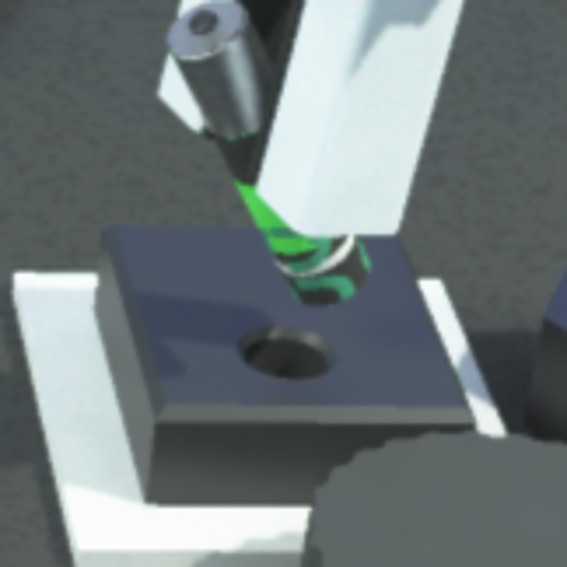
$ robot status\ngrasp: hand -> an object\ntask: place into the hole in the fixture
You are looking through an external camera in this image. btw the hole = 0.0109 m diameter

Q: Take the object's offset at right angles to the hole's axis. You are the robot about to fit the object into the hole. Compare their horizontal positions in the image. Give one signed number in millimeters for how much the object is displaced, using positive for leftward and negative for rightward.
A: -4.3 mm

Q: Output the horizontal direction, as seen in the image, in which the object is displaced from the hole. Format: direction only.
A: right

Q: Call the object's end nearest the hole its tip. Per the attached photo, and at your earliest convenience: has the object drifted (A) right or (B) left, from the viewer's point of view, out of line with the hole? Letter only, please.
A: A

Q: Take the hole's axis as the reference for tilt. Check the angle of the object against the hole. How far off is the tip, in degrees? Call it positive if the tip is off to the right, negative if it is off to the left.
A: +26°

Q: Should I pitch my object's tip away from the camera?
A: No.

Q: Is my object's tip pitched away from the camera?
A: Yes.

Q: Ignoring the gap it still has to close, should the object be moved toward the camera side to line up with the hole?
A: Yes

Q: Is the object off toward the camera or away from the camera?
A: away from the camera
